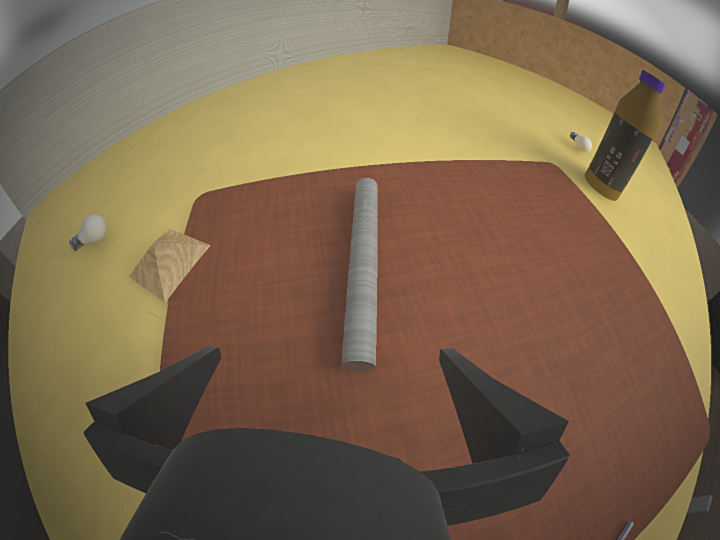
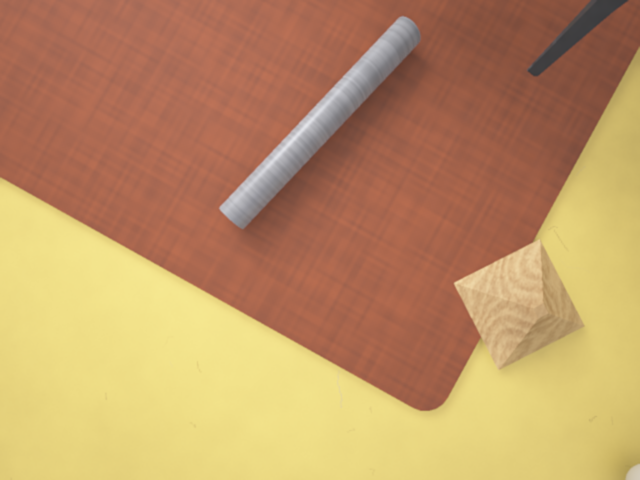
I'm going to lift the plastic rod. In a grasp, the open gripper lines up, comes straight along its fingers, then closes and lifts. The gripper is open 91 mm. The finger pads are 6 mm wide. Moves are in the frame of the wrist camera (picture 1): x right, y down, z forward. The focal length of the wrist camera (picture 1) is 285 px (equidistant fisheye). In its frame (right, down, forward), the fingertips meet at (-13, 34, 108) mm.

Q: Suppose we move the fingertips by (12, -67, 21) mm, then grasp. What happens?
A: The fingers miss it, and close on air.

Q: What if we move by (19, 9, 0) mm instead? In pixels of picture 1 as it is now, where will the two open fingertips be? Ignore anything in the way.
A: (263, 375) and (480, 370)

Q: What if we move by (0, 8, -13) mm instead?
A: (207, 380) and (447, 384)

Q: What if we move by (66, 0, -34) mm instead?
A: (384, 396) and (615, 359)

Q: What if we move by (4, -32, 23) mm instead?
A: (246, 274) and (437, 273)

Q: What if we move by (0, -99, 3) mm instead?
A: (231, 128) and (432, 122)
